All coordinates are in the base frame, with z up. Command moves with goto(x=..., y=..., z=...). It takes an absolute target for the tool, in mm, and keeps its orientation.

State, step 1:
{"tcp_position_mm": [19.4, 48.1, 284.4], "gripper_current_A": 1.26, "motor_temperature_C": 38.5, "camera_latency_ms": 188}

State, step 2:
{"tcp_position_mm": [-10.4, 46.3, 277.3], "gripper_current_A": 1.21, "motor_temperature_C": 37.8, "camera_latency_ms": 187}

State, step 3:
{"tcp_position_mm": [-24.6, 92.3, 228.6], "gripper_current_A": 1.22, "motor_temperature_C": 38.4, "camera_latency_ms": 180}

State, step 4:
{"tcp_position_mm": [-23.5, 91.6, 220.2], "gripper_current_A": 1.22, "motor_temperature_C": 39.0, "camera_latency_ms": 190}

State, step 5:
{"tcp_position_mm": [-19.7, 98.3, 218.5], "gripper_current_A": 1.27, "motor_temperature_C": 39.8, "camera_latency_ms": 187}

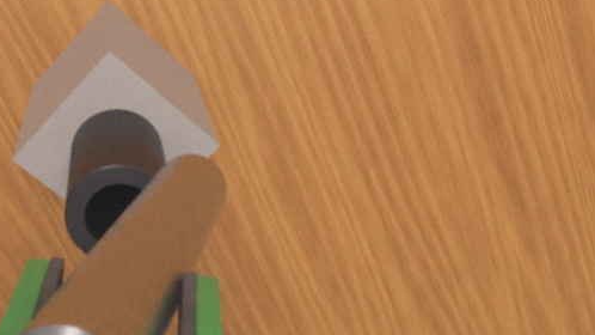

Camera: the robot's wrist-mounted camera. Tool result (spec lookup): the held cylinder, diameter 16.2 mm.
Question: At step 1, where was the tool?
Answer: [19.4, 48.1, 284.4]
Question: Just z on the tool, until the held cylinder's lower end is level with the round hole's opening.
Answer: goto(x=-19.7, y=98.3, z=188.3)
